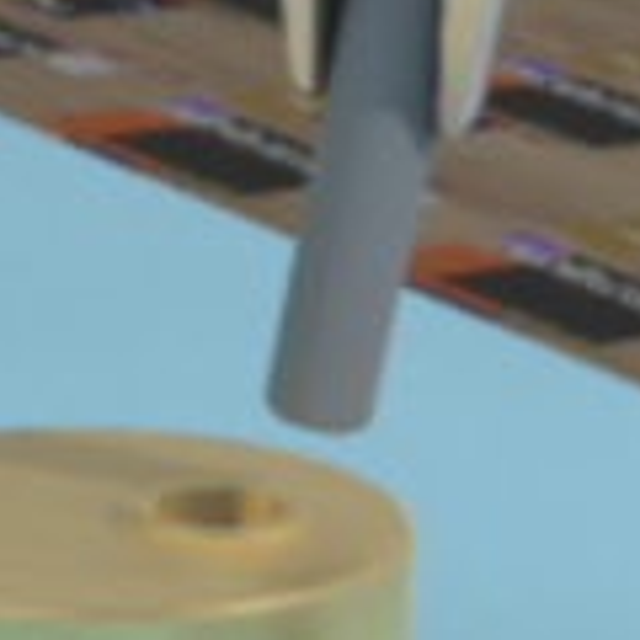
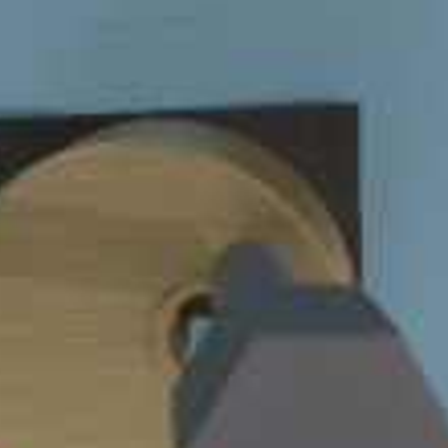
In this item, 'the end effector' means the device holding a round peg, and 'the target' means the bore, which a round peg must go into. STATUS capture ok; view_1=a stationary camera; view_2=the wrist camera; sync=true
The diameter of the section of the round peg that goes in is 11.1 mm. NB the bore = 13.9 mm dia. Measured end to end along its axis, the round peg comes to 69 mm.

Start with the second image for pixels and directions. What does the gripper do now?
Tilt the round peg's rear end 8° left and 6° to the far side, pivoting on its tip. Move the round peg 1.7 mm left and 12.3 mm to the far side. Then push it straight in.
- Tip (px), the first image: (315, 417)
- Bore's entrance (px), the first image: (215, 506)
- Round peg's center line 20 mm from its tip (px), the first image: (357, 225)
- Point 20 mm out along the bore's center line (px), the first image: (220, 309)
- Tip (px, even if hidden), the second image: (249, 278)
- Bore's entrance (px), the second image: (213, 338)
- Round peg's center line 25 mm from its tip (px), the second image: (266, 321)
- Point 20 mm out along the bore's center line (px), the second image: (195, 385)
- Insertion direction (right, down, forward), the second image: [0.16, -0.22, 0.96]
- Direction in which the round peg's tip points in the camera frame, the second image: [-0.01, -0.17, 0.99]
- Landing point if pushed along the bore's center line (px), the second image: (253, 265)
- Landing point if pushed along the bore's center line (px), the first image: (313, 487)
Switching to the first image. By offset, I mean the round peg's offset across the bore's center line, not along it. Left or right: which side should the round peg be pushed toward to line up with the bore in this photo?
left
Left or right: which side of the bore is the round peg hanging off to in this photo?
right
